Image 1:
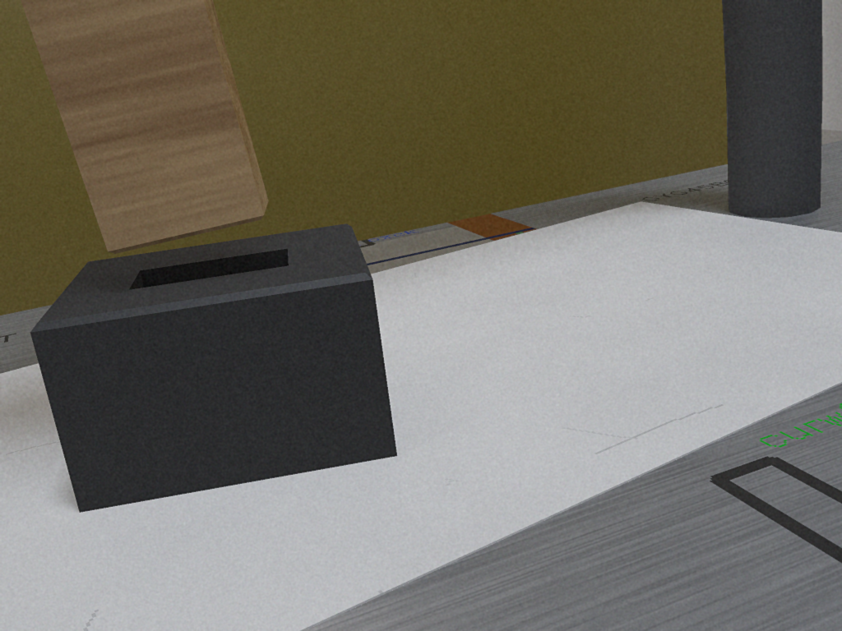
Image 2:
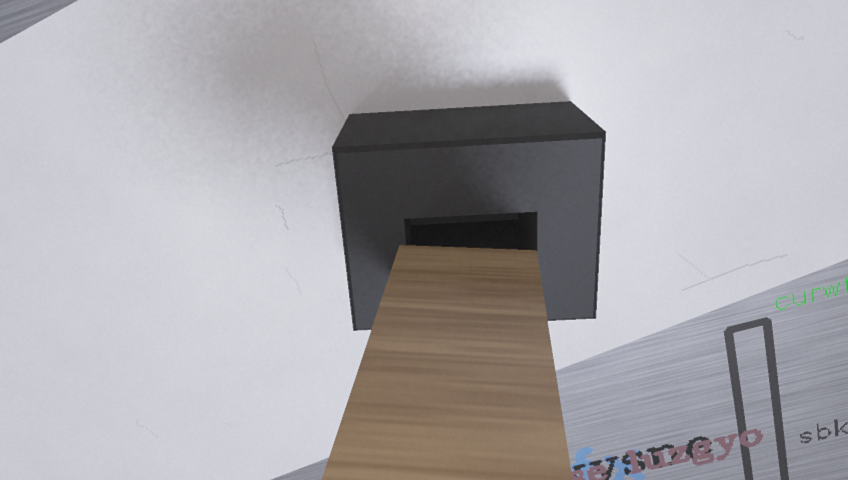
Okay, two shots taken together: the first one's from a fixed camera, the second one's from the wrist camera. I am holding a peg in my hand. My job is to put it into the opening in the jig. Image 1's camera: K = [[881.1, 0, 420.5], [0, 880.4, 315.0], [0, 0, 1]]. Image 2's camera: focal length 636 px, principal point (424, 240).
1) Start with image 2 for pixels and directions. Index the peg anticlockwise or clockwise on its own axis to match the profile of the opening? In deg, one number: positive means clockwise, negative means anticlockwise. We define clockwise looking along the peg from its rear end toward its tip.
-3

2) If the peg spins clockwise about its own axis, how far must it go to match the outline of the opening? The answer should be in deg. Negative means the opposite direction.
-3

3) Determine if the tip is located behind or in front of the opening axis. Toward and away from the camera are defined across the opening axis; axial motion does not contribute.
Behind

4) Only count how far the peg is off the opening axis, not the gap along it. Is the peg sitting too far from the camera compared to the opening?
Yes

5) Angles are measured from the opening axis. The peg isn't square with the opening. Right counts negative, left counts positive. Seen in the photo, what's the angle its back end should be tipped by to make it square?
-6°

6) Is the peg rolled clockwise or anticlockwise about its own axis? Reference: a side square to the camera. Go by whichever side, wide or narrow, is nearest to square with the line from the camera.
Anticlockwise
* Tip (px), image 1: (192, 229)
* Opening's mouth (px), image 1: (212, 268)
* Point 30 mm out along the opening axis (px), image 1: (190, 157)
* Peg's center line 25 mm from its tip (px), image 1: (163, 135)
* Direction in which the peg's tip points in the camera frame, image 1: [0.21, 0.92, 0.33]
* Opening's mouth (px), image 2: (471, 244)
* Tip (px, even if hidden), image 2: (466, 274)
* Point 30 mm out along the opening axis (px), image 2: (479, 288)
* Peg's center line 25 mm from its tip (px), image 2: (463, 316)
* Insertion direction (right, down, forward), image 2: [0.00, -0.39, 0.92]
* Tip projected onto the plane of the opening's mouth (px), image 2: (464, 258)
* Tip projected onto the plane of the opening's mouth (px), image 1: (201, 273)

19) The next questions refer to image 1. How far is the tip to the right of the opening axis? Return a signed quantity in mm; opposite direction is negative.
-2.9

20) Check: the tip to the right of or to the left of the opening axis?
Left
